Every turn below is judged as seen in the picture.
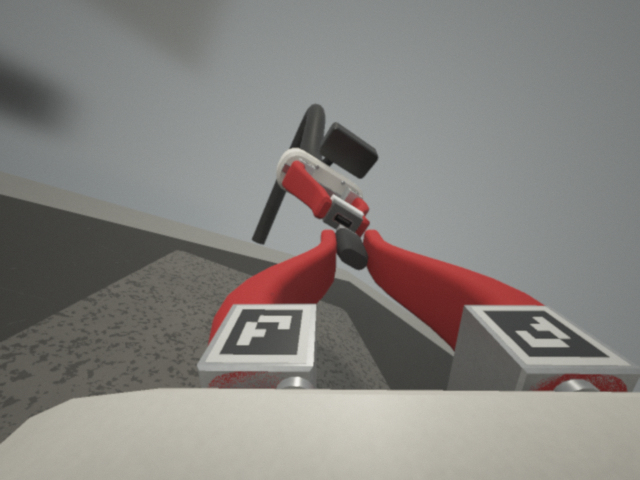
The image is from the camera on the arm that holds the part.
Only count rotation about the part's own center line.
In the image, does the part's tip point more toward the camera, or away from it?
Away

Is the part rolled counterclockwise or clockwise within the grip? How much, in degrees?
Clockwise, 31.2°

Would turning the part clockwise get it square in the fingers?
No
